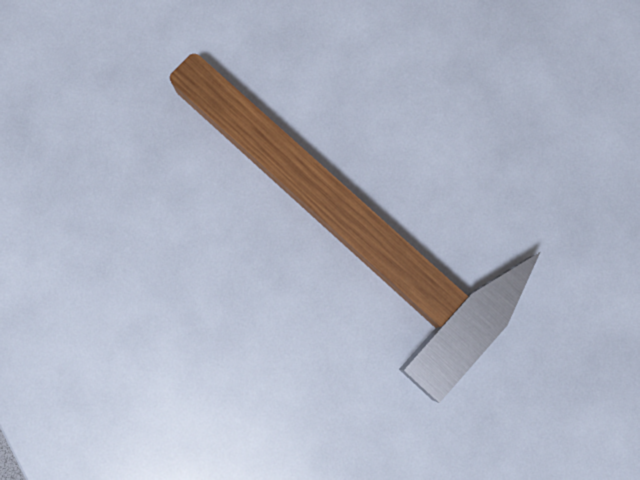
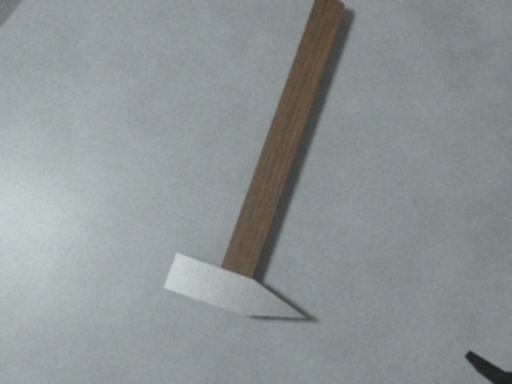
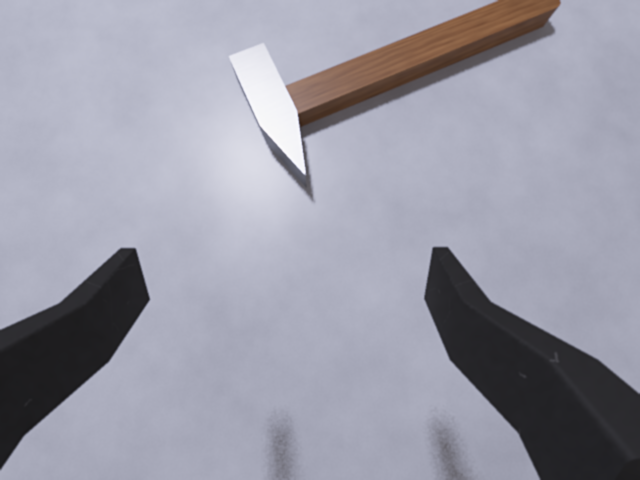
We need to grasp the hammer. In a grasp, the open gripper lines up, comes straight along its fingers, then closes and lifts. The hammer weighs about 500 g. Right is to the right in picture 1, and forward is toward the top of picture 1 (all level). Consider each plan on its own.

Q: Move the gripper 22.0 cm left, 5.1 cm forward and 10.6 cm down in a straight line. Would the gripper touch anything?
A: No

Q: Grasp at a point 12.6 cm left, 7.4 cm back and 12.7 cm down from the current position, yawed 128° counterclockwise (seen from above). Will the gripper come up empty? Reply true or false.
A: false

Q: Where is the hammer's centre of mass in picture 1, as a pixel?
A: (446, 313)

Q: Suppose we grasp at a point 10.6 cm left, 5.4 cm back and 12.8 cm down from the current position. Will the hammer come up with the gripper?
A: Yes.

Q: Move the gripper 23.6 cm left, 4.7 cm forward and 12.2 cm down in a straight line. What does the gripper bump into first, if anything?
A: The hammer

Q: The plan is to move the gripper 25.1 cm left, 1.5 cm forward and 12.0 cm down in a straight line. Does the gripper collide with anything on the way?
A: Yes

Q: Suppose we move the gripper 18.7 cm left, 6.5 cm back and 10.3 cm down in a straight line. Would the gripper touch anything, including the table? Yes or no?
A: No
